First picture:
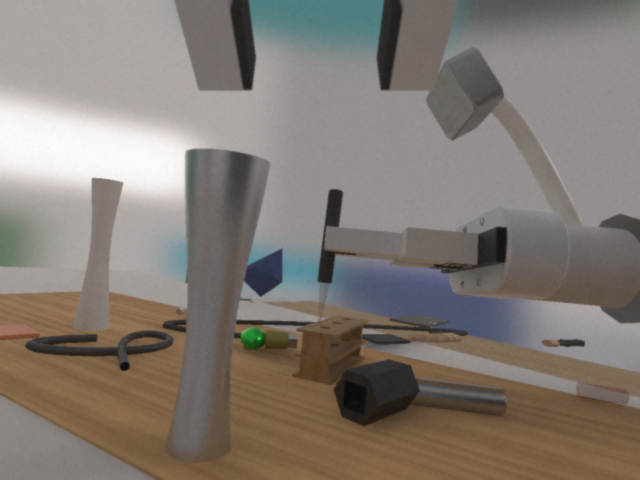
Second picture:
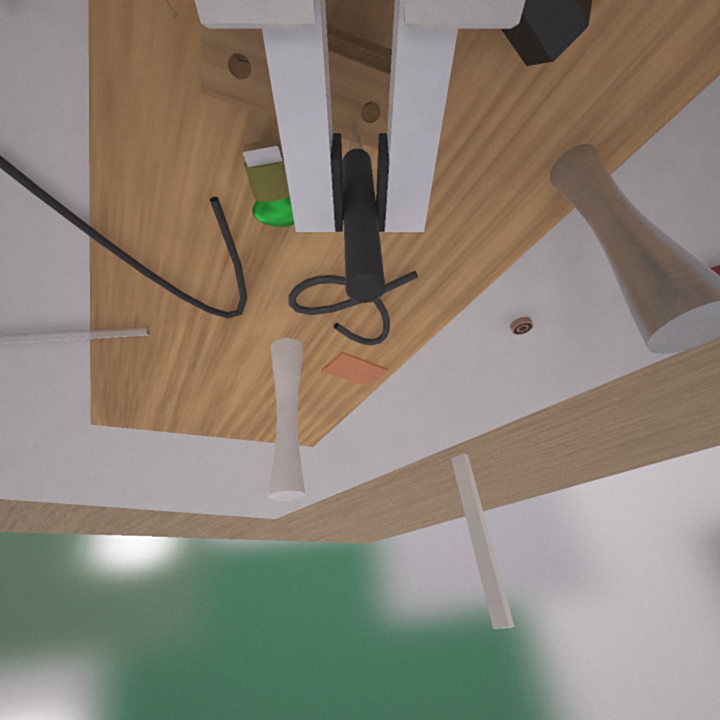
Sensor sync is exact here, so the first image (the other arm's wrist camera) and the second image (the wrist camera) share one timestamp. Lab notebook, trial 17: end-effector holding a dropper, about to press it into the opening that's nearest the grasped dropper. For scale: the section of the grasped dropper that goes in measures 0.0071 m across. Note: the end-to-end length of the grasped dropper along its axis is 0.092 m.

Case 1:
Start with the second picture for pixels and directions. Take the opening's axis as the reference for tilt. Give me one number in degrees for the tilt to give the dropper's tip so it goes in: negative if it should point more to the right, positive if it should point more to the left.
+3°
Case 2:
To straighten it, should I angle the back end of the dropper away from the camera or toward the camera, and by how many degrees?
Away from the camera, 3 degrees
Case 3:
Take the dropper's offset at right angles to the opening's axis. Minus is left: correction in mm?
7 mm
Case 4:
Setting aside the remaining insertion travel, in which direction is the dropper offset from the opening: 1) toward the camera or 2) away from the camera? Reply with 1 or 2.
2
